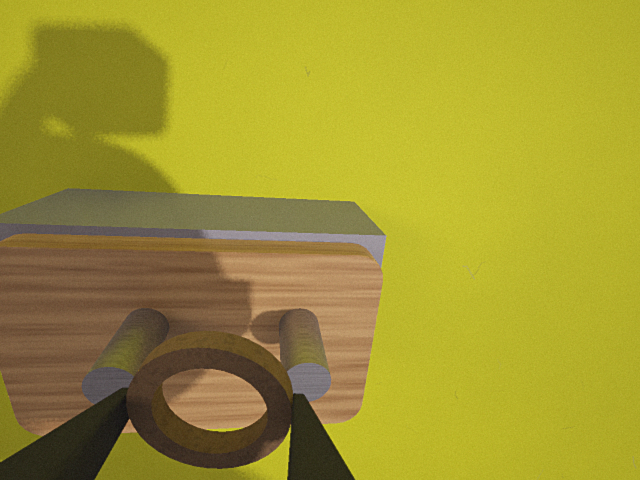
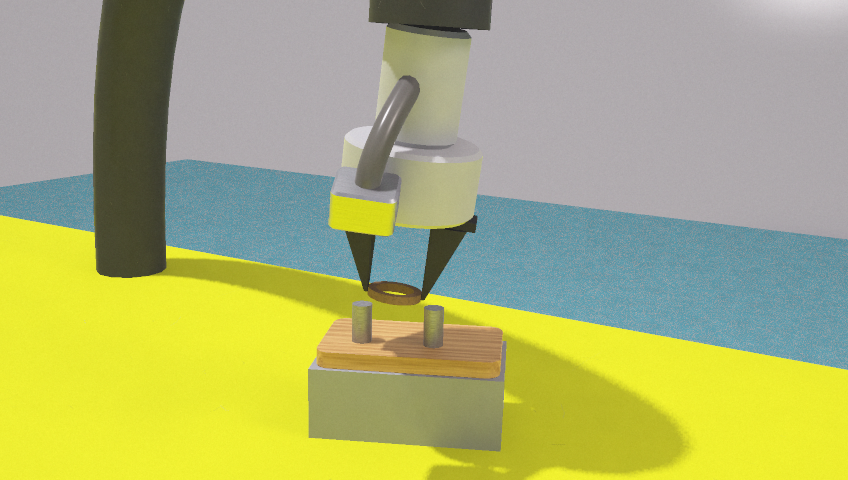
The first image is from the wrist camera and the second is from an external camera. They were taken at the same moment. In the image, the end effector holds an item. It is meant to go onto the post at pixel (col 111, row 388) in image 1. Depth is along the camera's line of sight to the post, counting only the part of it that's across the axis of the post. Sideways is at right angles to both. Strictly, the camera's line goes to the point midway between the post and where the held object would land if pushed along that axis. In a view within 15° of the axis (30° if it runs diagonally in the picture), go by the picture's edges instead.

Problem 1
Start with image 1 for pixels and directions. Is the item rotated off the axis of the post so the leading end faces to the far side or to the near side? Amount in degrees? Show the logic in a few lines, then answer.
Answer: If it were straight, the item would be seen about 45° from end-on
It's seen about 48° from end-on
Its tail end leans 48 - 45 = 3° to the far side, so its leading end points to the near side
=> Near side, 3 degrees
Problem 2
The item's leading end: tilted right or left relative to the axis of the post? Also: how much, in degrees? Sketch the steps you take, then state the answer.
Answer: Leading end at [216, 393]
10 mm back along its center line: [202, 435]
If it were straight, that would be at [208, 434]
The difference has a component of 5.2 px left
At about 5.37 px/mm, that's 5.2 / 5.37 = 1.0 mm
Its tail end leans asin(1.0 / 10) = 6° that way, so its leading end points right
=> Right, 6 degrees
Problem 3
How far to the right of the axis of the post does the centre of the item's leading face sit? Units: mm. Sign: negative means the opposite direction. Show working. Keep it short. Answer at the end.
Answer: Leading end at [216, 393], post at [111, 388]
Gap along the axis ≈ 6.6 mm
Pushed straight on, it lands at [220, 371]
Its miss has a component of 96.7 px right
Scale that way ≈ 4.53 px/mm
Offset = 96.7 / 4.53 = 21.3 mm
=> 21.3
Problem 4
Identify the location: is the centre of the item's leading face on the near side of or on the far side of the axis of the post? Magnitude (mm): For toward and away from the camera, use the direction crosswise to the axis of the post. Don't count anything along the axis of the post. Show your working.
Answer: Image 1: leading end at [216, 393], post at [111, 388]
Image 2: leading end at [394, 297], post at [434, 307]
Let g be the gap along the axis, d the offset away from image 1's camera, and s the offset to the right in image 1
s ≈ 21.4 mm
In image 1 it looks -5.6 mm out along the axis: 0.74 g + 0.66 d - 0.1 s = -5.6
In image 2 it looks 5.7 mm out along the axis: 0.95 g + 0.27 d + 0.13 s = 5.7
Solving: g = 6.7 mm, d = -12.7 mm
=> Near side, 12.7 mm
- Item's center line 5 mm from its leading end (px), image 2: [395, 289]
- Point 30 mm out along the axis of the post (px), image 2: [435, 260]
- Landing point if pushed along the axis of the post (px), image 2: [393, 307]
